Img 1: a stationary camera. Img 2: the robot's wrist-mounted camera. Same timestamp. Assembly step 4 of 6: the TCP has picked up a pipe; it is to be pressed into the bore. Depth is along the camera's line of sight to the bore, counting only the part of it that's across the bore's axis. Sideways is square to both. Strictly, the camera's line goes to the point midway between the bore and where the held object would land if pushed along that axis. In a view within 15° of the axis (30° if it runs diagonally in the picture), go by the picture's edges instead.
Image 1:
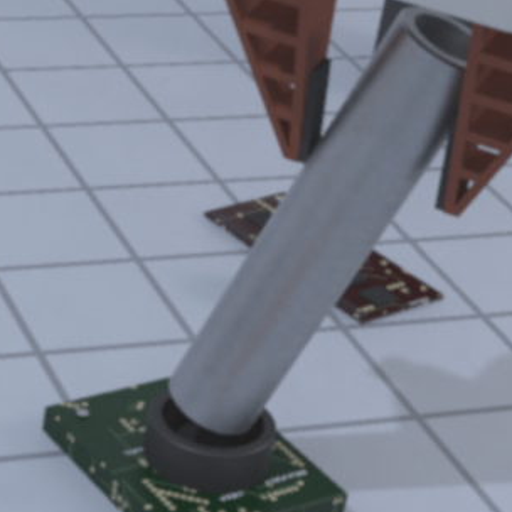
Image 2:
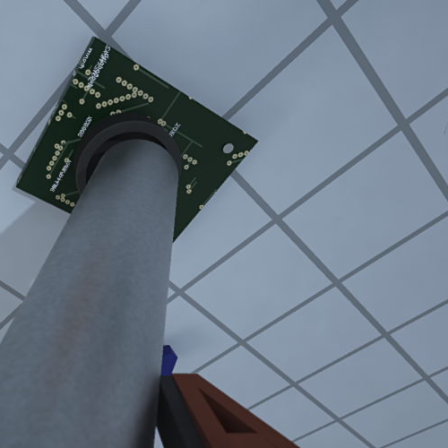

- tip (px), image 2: [135, 178]
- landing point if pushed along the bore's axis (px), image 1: [208, 418]
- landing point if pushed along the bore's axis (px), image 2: [131, 172]
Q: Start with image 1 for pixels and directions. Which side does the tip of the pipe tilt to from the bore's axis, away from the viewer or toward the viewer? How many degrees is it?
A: away, 3°
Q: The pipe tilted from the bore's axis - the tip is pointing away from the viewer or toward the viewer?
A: away
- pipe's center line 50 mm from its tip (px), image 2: [104, 279]
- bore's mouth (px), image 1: [212, 418]
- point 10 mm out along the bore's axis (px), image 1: [218, 386]
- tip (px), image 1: [211, 400]
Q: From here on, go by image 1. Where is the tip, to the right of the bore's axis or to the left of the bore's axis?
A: left
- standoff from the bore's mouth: 6 mm
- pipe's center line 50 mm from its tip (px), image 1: [305, 257]
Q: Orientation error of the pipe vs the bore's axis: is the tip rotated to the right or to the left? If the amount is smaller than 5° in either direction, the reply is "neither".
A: left
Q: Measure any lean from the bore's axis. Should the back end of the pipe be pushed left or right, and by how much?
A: Left, 19°
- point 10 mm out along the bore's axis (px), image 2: [135, 186]
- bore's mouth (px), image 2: [128, 174]
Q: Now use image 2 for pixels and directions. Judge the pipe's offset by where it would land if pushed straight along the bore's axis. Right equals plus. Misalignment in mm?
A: 1 mm
